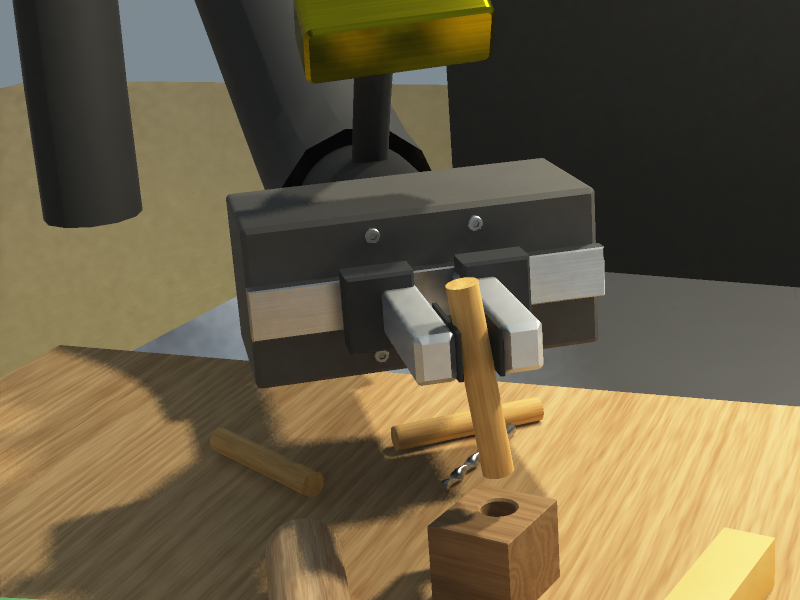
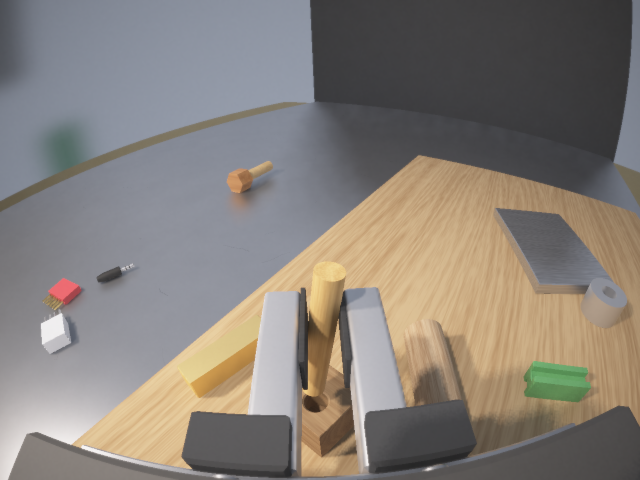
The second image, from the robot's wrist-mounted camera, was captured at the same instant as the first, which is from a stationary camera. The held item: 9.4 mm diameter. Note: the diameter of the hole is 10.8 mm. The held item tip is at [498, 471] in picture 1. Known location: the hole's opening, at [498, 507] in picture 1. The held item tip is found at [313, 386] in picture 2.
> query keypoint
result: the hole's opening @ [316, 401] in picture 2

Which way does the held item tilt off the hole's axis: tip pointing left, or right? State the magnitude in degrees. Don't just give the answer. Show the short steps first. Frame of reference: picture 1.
Tip at [498, 471]
50 mm back along its center line: [468, 315]
If it were straight, that would be at [489, 311]
The difference has a component of 21.8 px left
At about 3.53 px/mm, that's 21.8 / 3.53 = 6.2 mm
Its top leans asin(6.2 / 50) = 7° that way, so its tip points right
Answer: 7° right

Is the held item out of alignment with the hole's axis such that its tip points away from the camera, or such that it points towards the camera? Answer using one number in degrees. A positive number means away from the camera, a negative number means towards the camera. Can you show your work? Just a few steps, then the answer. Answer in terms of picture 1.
Tip at [498, 471]
50 mm back along its center line: [468, 315]
If it were straight, that would be at [489, 311]
The difference has a component of 2.1 px towards the camera
At about 1.12 px/mm, that's 2.1 / 1.12 = 1.9 mm
Its top leans asin(1.9 / 50) = 2° that way, so its tip points away from the camera
Answer: 2

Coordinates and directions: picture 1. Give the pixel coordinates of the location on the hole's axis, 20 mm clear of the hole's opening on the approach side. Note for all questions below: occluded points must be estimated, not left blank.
[494, 445]

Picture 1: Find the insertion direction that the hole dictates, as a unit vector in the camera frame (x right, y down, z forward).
[0.07, 0.95, 0.30]

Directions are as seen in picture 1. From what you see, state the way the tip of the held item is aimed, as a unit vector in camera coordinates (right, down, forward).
[0.20, 0.92, 0.33]

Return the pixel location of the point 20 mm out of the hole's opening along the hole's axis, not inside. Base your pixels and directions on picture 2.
[313, 376]

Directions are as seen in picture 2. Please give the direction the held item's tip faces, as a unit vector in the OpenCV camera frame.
[-0.09, 0.85, 0.52]

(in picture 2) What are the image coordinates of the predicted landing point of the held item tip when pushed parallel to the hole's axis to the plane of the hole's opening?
[314, 400]

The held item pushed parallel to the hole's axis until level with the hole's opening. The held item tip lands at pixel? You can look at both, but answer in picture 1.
[500, 507]
